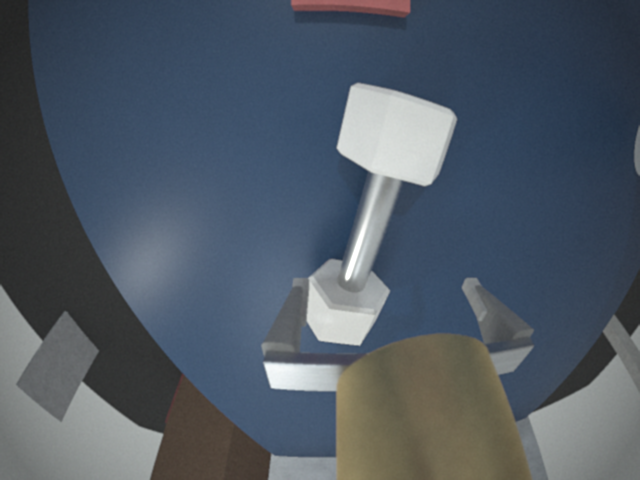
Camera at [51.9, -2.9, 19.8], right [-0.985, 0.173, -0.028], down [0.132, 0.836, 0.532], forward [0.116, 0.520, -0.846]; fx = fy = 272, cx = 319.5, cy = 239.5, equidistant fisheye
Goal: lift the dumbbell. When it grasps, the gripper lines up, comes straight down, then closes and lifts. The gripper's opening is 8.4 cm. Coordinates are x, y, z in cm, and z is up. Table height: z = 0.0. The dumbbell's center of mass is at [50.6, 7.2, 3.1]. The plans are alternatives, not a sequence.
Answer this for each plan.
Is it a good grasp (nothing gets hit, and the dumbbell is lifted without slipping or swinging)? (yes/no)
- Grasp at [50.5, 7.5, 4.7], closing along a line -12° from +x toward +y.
no
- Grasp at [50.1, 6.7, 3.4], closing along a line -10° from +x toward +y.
no
